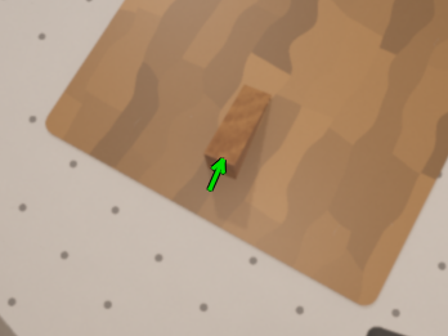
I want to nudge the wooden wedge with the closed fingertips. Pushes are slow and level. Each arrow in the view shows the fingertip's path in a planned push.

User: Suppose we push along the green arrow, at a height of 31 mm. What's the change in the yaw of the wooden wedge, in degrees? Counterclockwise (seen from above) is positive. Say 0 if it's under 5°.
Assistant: 0
